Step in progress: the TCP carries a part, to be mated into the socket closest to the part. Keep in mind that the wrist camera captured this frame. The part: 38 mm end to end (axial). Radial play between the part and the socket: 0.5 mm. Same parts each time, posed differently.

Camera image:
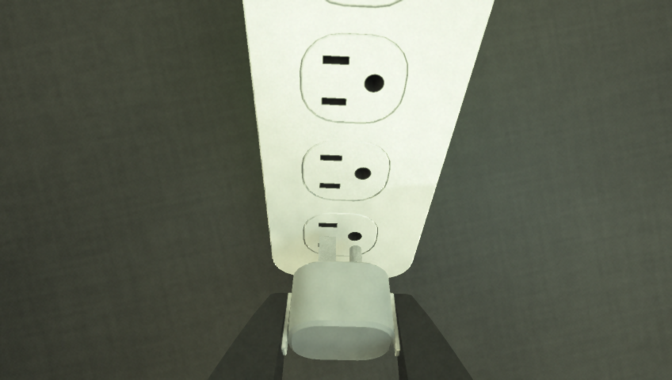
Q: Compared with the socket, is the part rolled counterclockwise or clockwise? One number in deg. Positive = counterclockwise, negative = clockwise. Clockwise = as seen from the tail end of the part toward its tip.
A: 0
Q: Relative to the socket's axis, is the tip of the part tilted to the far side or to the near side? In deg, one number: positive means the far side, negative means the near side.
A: 0
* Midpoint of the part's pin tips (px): (340, 247)
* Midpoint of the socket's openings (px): (340, 235)
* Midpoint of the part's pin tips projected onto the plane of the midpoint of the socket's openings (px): (340, 235)
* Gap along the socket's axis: 6.0 mm

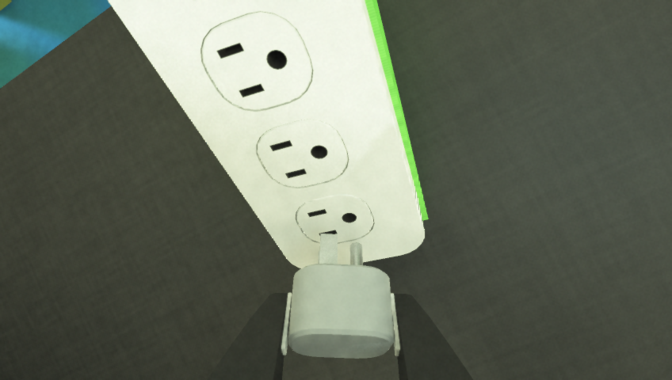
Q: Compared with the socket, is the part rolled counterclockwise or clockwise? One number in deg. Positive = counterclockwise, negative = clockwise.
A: -24
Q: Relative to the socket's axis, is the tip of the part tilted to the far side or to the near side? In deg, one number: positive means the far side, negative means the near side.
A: -8
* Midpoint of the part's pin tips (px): (340, 244)
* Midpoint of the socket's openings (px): (335, 220)
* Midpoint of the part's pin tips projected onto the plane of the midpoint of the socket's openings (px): (341, 227)
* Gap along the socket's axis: 8.4 mm

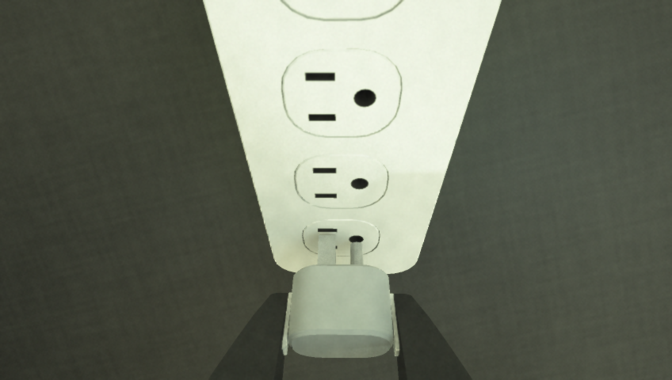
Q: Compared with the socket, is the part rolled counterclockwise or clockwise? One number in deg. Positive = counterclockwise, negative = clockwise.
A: 0
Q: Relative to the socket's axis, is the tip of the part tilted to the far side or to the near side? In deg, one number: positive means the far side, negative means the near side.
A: 0
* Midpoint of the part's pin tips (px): (341, 244)
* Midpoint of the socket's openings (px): (341, 239)
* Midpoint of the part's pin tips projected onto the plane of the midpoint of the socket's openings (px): (341, 239)
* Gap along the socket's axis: 2.1 mm

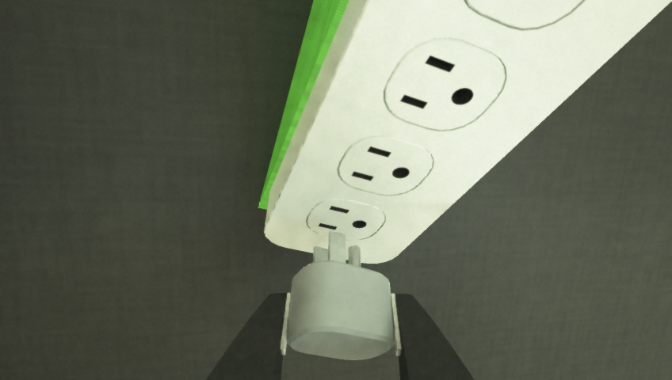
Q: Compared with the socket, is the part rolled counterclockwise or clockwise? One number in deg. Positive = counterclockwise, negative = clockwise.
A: -7
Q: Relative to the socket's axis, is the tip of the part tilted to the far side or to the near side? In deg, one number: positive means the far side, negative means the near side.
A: 1
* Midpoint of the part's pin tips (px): (341, 244)
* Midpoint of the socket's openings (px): (345, 221)
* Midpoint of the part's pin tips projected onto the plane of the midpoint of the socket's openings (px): (341, 225)
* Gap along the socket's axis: 8.4 mm

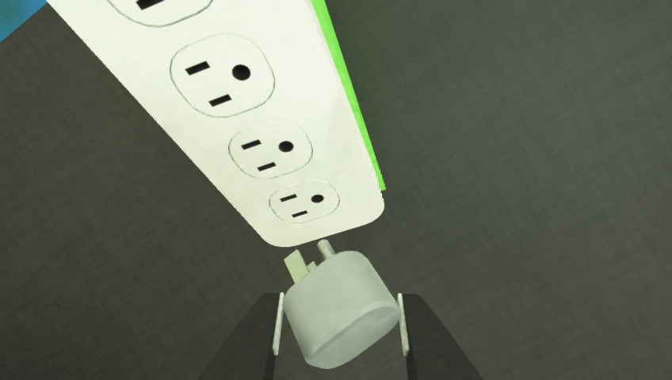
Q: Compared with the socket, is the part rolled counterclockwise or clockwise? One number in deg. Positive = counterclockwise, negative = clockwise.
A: 10
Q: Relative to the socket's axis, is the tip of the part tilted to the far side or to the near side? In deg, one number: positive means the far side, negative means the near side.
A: 5
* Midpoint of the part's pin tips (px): (310, 252)
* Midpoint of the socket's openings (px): (304, 202)
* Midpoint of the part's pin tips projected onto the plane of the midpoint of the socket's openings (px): (303, 197)
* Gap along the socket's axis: 27.8 mm

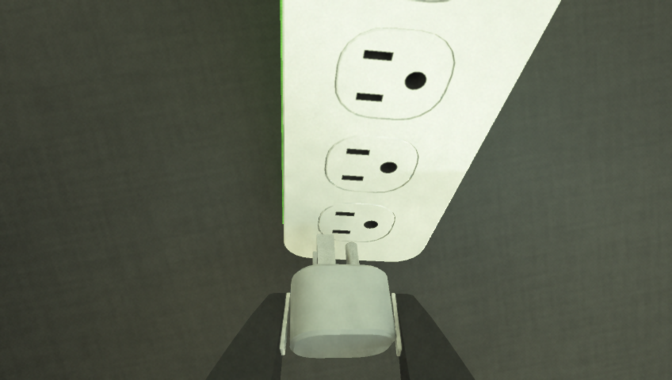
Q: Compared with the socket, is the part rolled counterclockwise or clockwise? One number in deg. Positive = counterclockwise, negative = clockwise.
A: -3
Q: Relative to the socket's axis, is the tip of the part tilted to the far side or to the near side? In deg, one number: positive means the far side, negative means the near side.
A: 0
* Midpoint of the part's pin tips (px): (336, 243)
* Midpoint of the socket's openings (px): (356, 223)
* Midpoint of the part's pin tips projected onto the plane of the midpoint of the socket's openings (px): (335, 226)
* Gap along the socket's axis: 8.0 mm
